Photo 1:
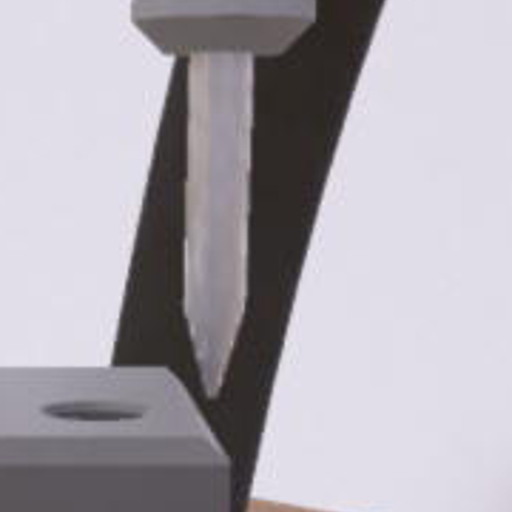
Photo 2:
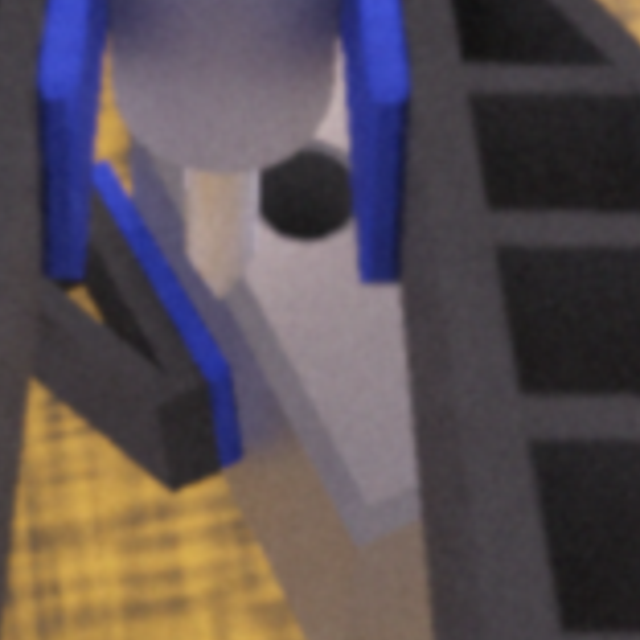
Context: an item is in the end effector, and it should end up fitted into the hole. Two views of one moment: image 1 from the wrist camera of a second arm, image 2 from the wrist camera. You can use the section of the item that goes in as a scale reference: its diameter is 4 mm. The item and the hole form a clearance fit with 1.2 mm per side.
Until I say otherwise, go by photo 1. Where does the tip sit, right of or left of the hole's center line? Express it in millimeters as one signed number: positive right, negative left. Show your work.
Tip at (211, 397), hole at (96, 410)
Gap along the axis ≈ 0.2 mm
Pushed straight in, it lands at (211, 399)
Its miss has a component of 114.4 px right
Scale that way ≈ 15.18 px/mm
Offset = 114.4 / 15.18 = 7.5 mm
Answer: 7.5
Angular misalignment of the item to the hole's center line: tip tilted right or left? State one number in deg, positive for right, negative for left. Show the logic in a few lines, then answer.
Tip at (211, 397)
20 mm back along its center line: (220, 89)
If it were straight, that would be at (220, 89)
The difference has a component of 0.0 px right
At about 15.67 px/mm, that's 0.0 / 15.67 = 0.0 mm
Its back end leans asin(0.0 / 20) = 0° that way
Answer: 0
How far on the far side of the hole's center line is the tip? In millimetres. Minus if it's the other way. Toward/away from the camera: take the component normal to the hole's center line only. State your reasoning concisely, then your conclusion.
Photo 1: tip at (211, 397), hole at (96, 410)
Photo 2: tip at (220, 294), hole at (306, 189)
Let g be the gap along the axis, d the offset away from photo 1's camera, and s the offset to the right in photo 1
s ≈ 7.5 mm
In photo 1 it looks 0.9 mm out along the axis: 0.99 g + 0.17 d - 0.01 s = 0.9
In photo 2 it looks -6.6 mm out along the axis: 0.5 g - 0.78 d - 0.38 s = -6.6
Solving: g = 0.1 mm, d = 4.9 mm
Answer: 4.9
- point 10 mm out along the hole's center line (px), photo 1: (98, 254)
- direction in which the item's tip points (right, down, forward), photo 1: [0.00, 0.97, 0.25]
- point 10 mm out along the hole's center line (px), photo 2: (312, 103)
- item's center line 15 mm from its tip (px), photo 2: (222, 166)
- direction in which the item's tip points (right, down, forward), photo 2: [0.02, 0.61, 0.79]
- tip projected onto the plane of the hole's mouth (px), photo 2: (220, 295)
